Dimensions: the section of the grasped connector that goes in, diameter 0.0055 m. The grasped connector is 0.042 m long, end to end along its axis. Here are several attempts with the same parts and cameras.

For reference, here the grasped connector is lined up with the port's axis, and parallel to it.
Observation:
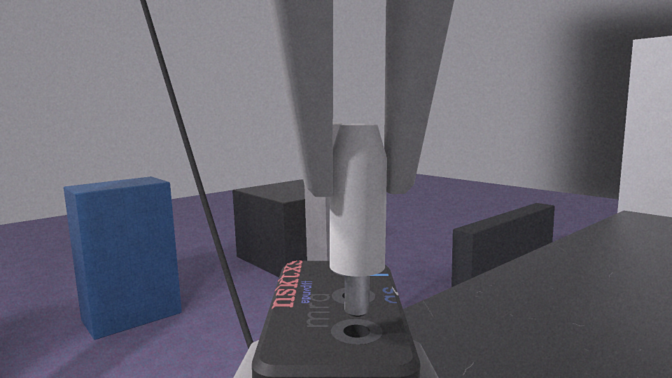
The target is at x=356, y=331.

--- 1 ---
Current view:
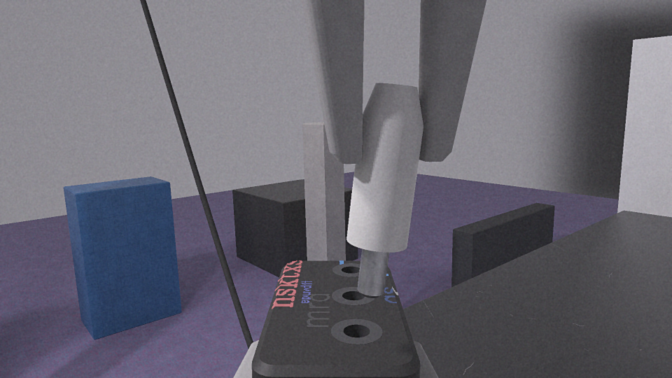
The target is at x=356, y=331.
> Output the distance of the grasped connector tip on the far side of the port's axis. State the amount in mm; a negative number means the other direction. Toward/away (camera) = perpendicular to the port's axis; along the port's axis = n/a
-7.5
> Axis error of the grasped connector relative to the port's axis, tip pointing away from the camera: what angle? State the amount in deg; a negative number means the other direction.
-1
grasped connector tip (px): x=370, y=294

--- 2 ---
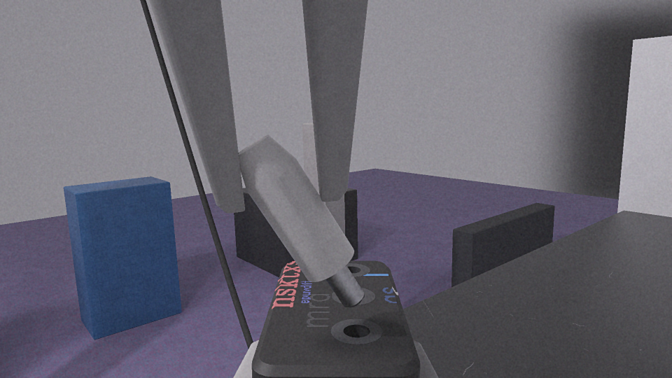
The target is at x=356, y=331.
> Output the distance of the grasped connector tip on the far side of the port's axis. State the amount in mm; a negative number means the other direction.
1.5
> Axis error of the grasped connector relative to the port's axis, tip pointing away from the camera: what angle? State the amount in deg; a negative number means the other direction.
9
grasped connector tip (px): x=355, y=301

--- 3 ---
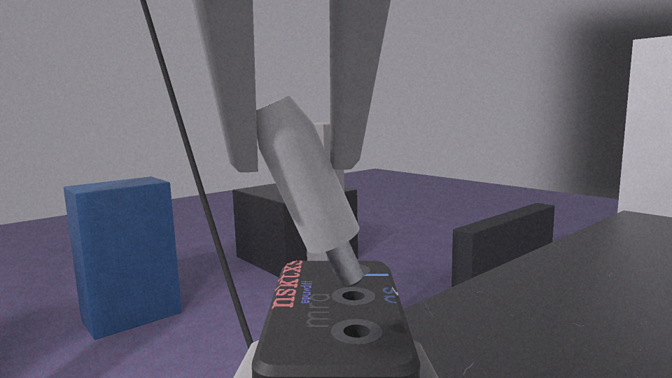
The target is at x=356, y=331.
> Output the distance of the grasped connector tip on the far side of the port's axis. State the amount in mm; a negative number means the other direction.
-1.0
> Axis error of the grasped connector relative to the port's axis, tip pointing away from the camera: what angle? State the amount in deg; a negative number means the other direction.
5
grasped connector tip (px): x=353, y=281
